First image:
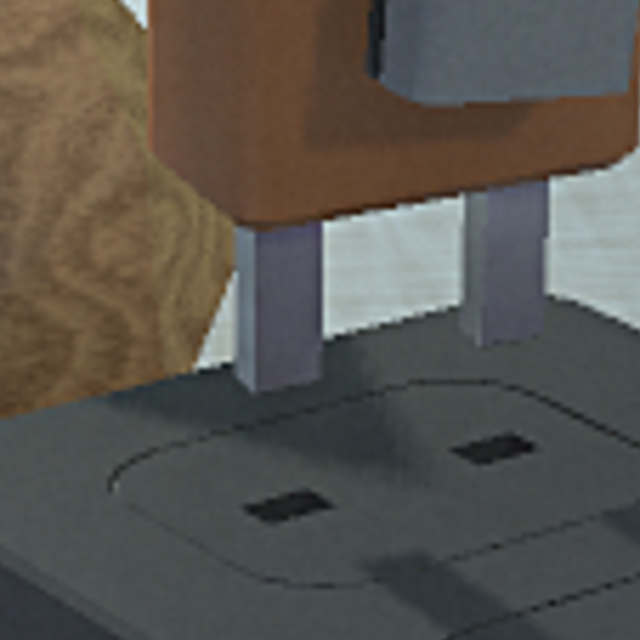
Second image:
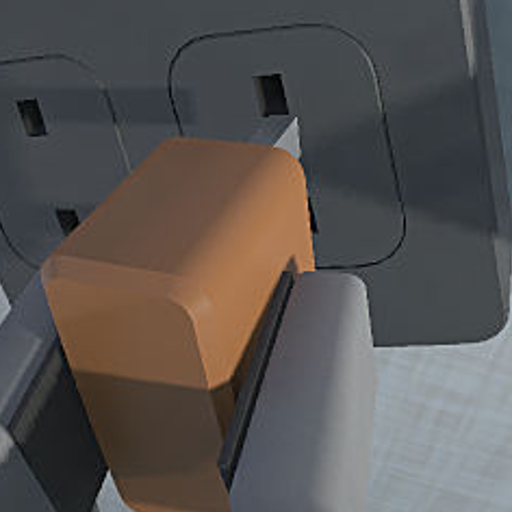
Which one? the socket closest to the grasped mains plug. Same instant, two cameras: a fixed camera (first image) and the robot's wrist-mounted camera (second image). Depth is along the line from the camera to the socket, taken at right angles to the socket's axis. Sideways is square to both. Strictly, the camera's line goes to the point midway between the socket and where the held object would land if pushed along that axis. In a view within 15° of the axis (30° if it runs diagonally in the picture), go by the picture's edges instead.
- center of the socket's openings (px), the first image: (393, 477)
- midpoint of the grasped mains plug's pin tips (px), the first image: (391, 358)
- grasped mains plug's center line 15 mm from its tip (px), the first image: (395, 201)
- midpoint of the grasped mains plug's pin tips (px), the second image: (294, 199)
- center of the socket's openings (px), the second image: (286, 158)
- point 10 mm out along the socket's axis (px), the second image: (268, 189)
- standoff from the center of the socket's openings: 9 mm
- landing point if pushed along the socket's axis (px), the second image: (309, 168)
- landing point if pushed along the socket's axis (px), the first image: (391, 459)

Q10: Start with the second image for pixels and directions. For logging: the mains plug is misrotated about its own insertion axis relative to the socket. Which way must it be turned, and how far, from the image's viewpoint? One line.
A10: counterclockwise 8 degrees

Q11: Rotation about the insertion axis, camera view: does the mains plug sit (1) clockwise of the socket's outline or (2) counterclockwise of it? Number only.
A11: 1

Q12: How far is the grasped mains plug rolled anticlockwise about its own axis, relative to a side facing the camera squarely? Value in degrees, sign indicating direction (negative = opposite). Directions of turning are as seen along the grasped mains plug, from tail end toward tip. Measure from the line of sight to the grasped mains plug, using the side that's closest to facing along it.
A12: 34
